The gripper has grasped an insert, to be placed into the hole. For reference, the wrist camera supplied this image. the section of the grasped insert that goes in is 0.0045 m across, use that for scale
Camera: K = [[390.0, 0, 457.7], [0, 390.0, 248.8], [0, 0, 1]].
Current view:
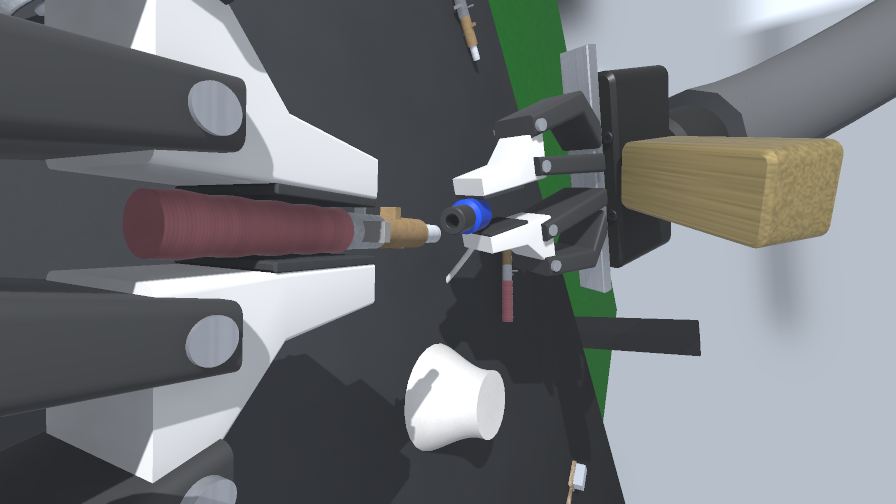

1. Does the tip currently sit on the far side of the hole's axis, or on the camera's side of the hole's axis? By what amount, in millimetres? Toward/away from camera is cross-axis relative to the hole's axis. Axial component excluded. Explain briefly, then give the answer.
Tip at (433, 233), hole at (452, 221)
Gap along the axis ≈ 29.0 mm
Pushed straight in, it lands at (474, 219)
Its miss has a component of 22.1 px towards the camera
Scale that way ≈ 2.81 px/mm
Offset = 22.1 / 2.81 = 7.9 mm
Answer: camera's side, 7.9 mm
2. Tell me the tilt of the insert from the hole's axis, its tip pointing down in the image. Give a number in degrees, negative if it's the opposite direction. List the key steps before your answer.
Tip at (433, 233)
50 mm back along its center line: (265, 227)
If it were straight, that would be at (269, 291)
The difference has a component of 61.0 px up in the image
At about 7.31 px/mm, that's 61.0 / 7.31 = 8.3 mm
Its back end leans asin(8.3 / 50) = 10° that way, so its tip points down in the image
Answer: 10
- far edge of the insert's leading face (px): (426, 236)
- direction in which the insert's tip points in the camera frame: [0.40, -0.02, 0.92]
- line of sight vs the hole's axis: 26 deg
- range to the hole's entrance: 12.9 cm
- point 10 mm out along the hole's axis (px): (438, 225)
